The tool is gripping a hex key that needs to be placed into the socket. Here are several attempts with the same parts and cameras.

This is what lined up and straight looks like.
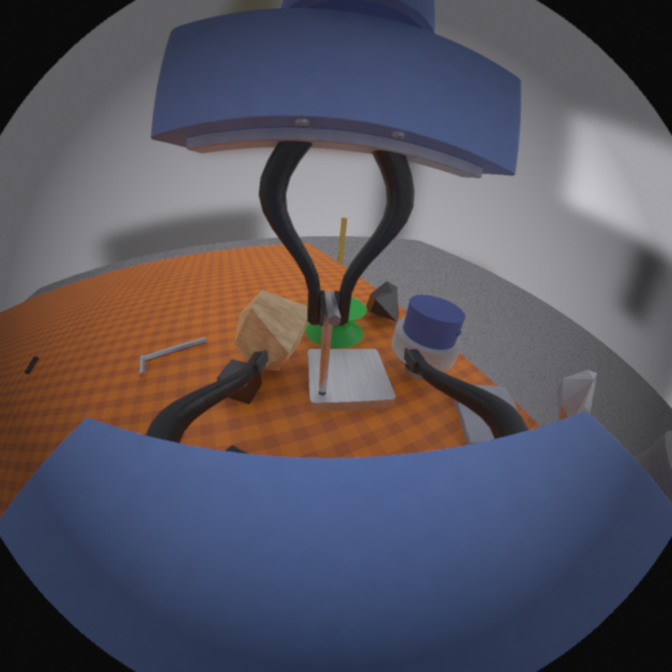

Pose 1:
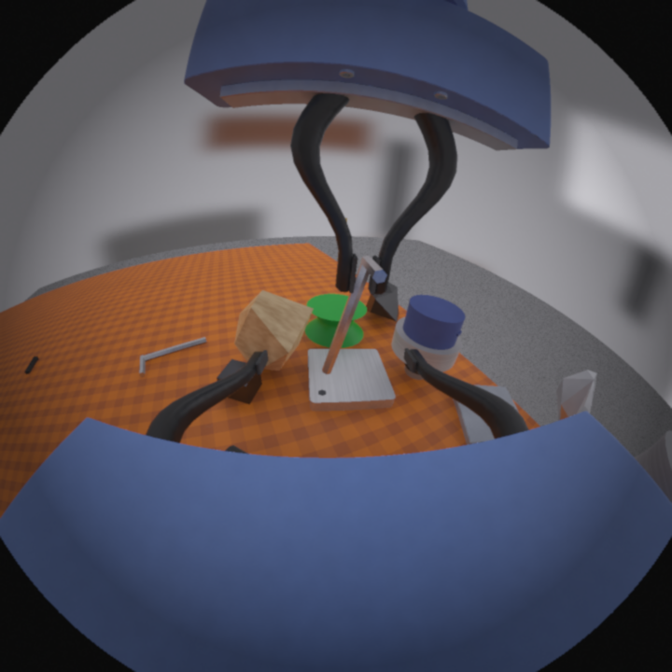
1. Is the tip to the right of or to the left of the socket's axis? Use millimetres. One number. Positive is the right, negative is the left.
1.4
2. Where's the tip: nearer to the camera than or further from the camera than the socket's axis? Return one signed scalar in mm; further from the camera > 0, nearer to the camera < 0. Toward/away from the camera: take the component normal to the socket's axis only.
-7.0
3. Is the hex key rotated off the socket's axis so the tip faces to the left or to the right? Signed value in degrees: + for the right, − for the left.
-13
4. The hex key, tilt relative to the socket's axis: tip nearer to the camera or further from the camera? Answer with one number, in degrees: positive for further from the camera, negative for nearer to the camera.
-5
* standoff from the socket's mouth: 24.6 mm

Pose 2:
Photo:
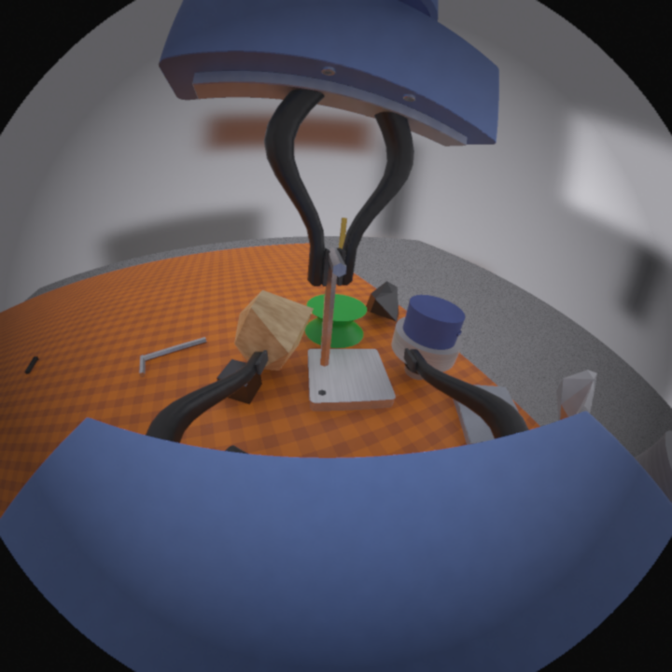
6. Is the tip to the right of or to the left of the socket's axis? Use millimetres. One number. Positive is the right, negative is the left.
0.0
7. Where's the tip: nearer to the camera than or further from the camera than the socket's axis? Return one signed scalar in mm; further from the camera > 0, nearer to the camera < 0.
0.0
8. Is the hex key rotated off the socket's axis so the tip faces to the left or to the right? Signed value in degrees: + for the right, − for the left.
0
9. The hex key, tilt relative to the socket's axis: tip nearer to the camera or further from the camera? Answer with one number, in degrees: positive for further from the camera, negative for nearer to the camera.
0
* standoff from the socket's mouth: 24.2 mm

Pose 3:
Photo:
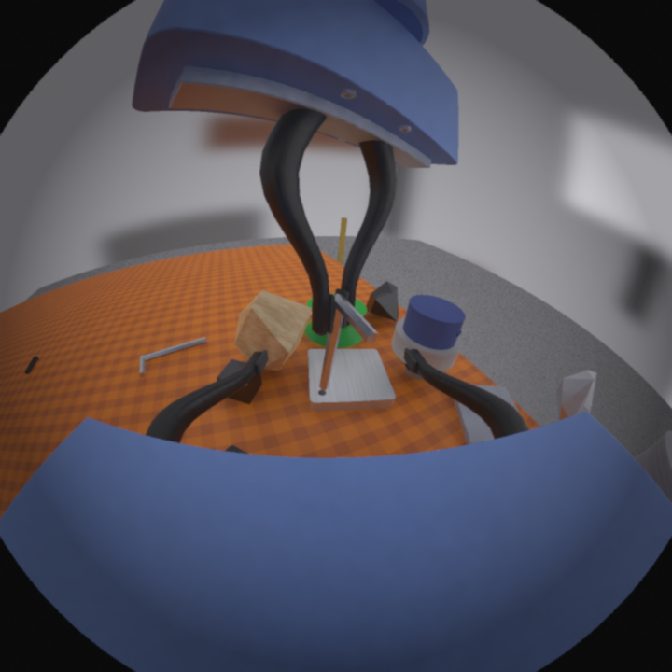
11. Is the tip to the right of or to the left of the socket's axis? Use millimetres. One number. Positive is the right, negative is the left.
0.7
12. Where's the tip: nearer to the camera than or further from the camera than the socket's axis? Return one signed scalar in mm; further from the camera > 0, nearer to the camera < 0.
-4.6
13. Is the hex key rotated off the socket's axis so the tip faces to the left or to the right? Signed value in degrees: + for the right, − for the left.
-3
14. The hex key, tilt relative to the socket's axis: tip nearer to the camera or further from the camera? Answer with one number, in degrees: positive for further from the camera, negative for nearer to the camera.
11
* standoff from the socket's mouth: 9.8 mm

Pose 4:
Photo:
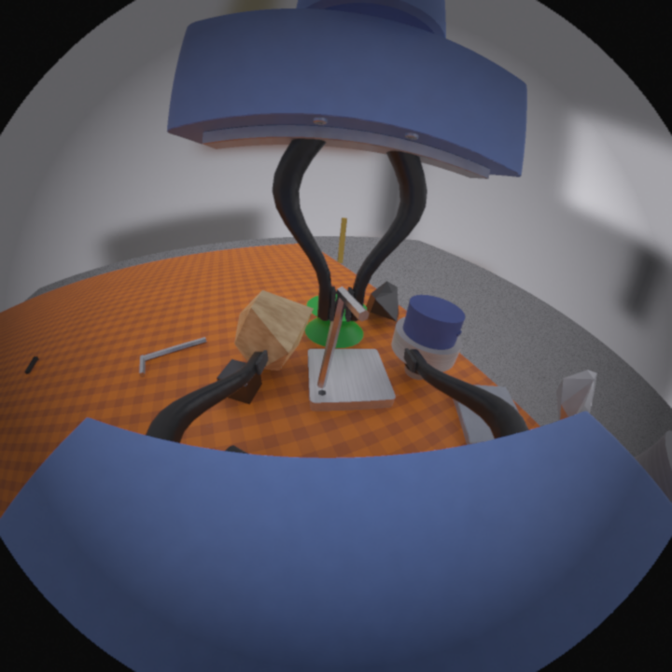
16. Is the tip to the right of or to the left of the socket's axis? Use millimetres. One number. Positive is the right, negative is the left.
-1.0
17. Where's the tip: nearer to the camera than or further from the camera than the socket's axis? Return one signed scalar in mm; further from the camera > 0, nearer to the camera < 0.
1.5
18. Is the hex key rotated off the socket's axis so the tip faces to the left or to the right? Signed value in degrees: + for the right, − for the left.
-7
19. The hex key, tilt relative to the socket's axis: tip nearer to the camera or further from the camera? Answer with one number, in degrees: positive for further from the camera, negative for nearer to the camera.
-1
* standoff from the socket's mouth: 4.6 mm

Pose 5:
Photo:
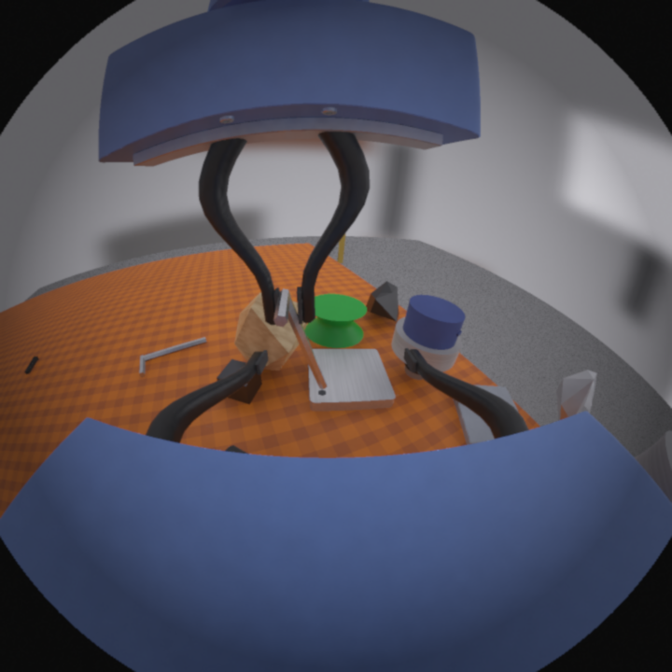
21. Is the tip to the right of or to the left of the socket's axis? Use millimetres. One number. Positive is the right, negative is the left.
0.6
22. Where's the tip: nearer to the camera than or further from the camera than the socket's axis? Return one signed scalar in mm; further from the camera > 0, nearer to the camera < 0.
-2.9
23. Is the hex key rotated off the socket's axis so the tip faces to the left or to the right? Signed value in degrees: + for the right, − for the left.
20
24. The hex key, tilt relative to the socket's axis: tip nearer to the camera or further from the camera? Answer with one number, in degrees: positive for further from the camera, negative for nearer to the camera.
4
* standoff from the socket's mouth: 8.6 mm

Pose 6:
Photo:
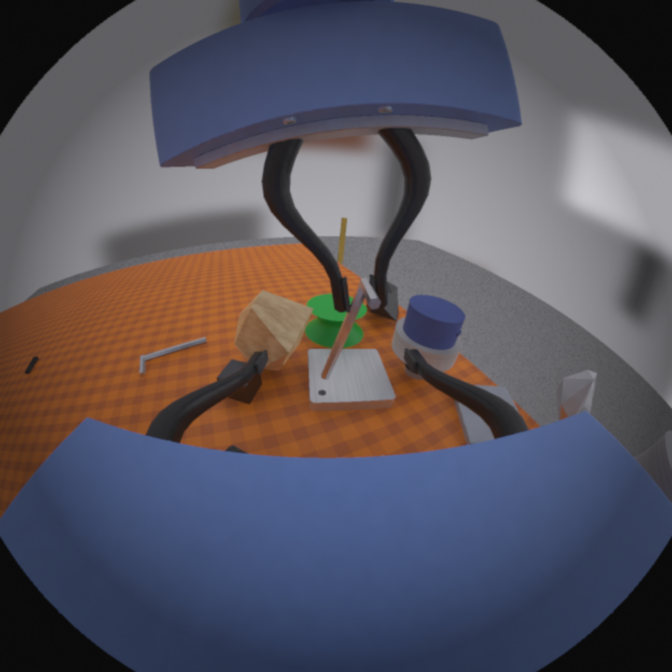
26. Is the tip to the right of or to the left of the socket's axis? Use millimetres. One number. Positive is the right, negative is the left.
0.7
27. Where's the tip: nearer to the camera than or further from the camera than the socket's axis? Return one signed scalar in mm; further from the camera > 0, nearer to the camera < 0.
2.2
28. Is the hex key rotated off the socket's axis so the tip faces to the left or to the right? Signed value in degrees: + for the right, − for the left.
-15
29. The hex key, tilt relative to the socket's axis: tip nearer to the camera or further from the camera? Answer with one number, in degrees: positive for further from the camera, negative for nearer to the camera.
-2
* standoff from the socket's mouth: 11.7 mm

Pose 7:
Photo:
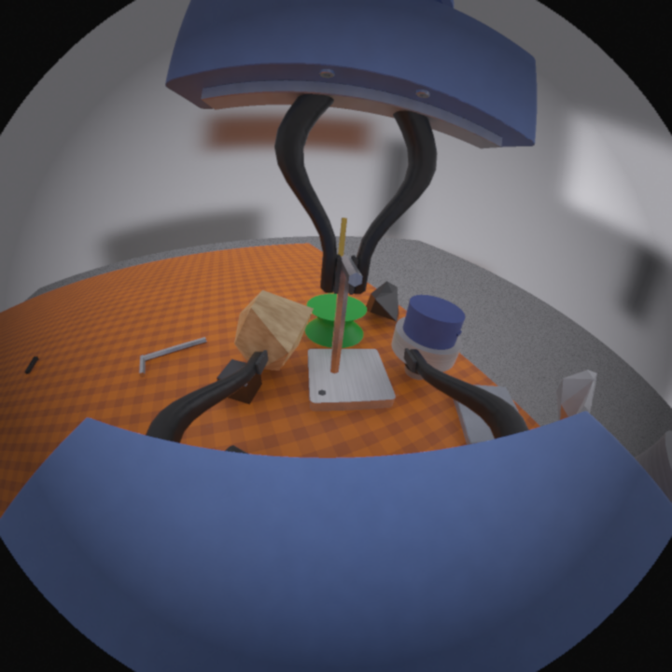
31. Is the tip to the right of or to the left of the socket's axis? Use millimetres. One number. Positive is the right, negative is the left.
6.0
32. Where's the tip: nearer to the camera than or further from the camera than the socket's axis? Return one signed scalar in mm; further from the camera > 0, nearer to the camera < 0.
-3.0
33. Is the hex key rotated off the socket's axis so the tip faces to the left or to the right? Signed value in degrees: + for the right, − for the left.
0
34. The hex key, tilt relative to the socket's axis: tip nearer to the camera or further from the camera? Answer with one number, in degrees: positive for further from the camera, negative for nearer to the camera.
0
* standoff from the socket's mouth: 22.1 mm
